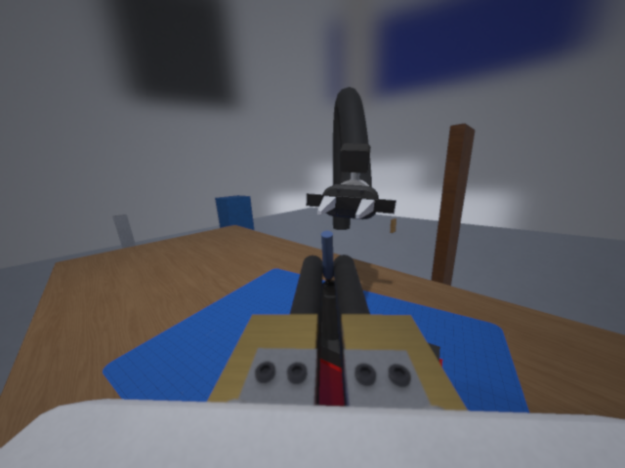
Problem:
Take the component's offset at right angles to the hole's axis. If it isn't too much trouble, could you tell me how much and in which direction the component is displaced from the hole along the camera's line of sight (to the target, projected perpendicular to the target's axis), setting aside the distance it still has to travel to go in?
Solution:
2.7 mm away from the camera
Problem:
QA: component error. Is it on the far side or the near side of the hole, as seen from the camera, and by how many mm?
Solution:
Far side, 2.7 mm
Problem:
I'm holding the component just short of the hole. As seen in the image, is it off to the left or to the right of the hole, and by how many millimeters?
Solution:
To the left, 1.2 mm
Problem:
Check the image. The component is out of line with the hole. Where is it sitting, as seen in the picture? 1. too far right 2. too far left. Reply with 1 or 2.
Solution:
2
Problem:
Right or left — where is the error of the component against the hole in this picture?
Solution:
Left
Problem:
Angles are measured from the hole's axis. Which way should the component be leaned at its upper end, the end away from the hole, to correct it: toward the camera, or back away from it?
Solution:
Back away from it
